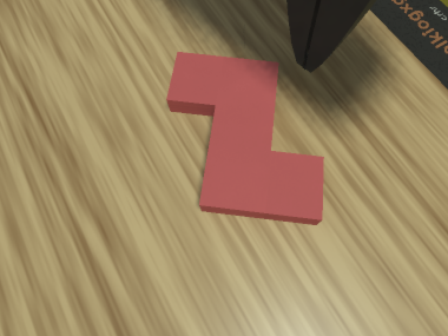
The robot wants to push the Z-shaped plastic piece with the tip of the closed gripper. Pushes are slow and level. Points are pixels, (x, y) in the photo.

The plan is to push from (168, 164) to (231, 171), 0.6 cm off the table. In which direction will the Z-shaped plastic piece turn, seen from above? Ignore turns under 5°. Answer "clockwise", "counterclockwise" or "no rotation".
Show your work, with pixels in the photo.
In the photo, it goes mostly right.
The center of mass is at (242, 132).
The push's line passes below the center of mass.
Pushing right, below the center of mass, turns it counterclockwise.
Answer: counterclockwise
